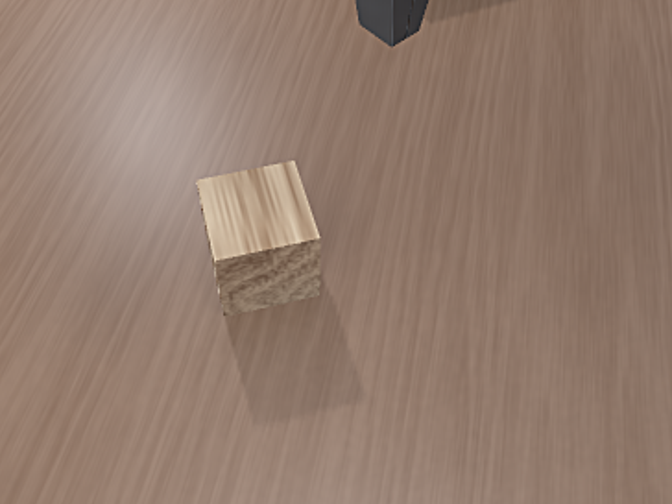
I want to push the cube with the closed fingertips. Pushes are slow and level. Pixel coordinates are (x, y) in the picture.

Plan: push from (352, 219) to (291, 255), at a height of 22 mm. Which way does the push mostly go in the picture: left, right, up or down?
left

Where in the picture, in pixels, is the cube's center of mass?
(259, 238)

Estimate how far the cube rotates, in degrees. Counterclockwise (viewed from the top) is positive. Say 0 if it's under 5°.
-29
